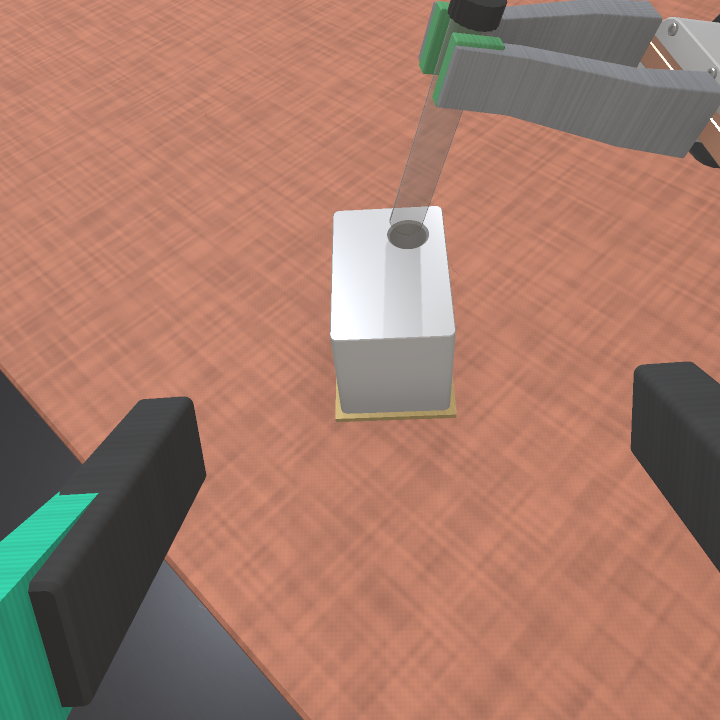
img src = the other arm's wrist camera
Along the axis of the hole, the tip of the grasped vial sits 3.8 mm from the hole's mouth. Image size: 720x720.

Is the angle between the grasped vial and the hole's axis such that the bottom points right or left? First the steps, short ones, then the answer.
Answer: Bottom at [404, 225]
50 mm back along its center line: [434, 135]
If it were straight, that would be at [403, 135]
The difference has a component of 30.7 px right
At about 2.39 px/mm, that's 30.7 / 2.39 = 12.8 mm
Its back end leans asin(12.8 / 50) = 15° that way, so its bottom points left
=> Left

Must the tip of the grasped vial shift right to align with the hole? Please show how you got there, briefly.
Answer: Bottom at [404, 225], hole at [408, 234]
Gap along the axis ≈ 3.8 mm
Pushed straight in, it lands at [405, 230]
Its miss has a component of 3.0 px left
Scale that way ≈ 2.09 px/mm
Offset = 3.0 / 2.09 = 1.4 mm
=> Yes

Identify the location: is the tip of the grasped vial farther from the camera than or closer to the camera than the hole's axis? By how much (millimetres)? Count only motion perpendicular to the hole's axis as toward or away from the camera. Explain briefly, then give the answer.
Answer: Bottom at [404, 225], hole at [408, 234]
Gap along the axis ≈ 3.8 mm
Pushed straight in, it lands at [405, 230]
Its miss has a component of 3.5 px farther from the camera
Scale that way ≈ 1.45 px/mm
Offset = 3.5 / 1.45 = 2.4 mm
=> Farther, 2.4 mm

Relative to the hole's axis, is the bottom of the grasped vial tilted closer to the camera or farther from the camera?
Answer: Closer

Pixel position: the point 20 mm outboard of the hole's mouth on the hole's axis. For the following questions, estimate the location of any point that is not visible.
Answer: [407, 201]

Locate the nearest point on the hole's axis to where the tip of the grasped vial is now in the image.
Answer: [408, 228]
